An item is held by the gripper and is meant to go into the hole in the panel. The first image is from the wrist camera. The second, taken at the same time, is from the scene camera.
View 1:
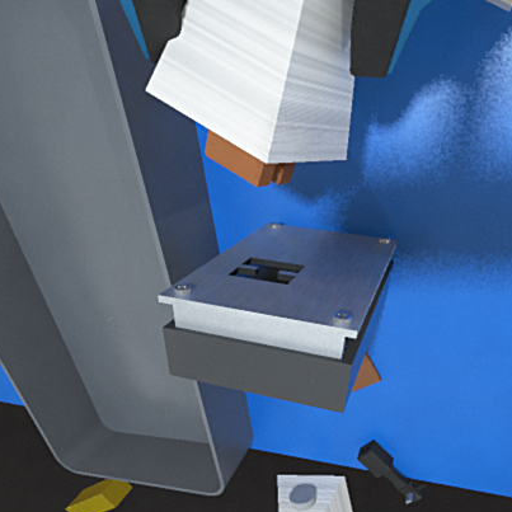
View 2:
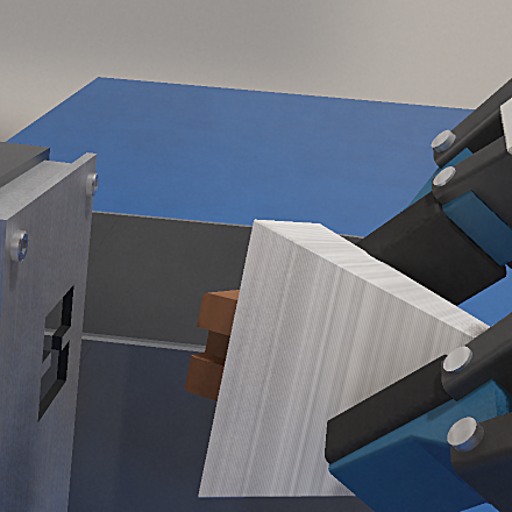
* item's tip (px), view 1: (248, 170)
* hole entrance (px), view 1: (267, 270)
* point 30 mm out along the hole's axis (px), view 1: (269, 169)
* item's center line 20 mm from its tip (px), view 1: (269, 86)
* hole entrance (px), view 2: (56, 351)
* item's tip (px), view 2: (212, 337)
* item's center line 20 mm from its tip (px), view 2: (312, 365)
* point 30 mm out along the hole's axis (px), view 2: (206, 377)
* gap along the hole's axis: 30.0 mm
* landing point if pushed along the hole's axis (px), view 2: (64, 313)
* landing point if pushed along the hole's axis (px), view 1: (249, 273)

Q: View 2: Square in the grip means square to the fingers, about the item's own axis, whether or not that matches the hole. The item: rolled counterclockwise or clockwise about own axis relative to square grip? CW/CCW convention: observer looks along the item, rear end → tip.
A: clockwise

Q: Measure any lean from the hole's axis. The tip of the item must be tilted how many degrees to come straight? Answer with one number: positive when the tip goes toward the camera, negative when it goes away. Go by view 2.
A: +17.0°

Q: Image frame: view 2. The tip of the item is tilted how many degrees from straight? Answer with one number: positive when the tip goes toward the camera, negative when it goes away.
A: -17.0°

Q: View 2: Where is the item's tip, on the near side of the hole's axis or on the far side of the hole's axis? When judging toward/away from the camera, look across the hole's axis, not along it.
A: far side

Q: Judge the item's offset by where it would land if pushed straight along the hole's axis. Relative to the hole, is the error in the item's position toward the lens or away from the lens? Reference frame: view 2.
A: Away from the lens

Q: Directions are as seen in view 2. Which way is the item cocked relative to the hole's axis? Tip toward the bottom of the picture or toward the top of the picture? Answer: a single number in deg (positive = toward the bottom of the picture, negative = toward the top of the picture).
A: -6.5

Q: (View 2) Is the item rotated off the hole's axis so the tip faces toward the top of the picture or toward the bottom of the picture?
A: up

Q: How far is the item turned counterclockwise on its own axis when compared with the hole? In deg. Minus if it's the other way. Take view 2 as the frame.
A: -11.6

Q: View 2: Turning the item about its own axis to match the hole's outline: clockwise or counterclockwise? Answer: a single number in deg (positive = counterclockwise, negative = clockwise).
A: +11.6

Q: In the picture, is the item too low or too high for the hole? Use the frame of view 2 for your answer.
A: It's too high in the picture.

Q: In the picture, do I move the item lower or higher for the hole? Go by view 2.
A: Move it lower in the picture.

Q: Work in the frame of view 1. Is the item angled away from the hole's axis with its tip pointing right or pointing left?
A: left
